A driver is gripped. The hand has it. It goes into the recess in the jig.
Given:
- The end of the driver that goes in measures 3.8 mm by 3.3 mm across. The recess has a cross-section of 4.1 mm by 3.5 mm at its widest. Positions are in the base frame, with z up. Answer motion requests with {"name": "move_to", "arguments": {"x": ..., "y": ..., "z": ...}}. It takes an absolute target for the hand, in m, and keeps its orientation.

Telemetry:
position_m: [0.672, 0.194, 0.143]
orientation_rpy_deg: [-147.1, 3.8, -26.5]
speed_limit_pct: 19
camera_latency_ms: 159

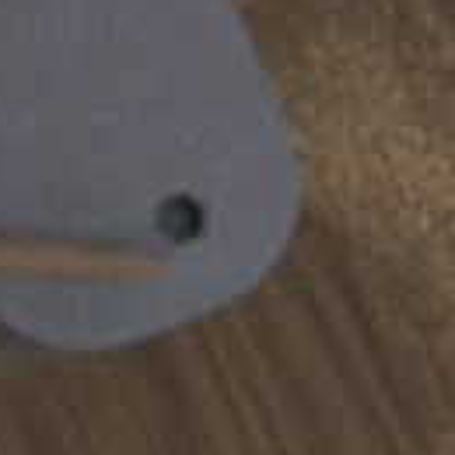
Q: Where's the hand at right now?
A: [0.672, 0.194, 0.143]
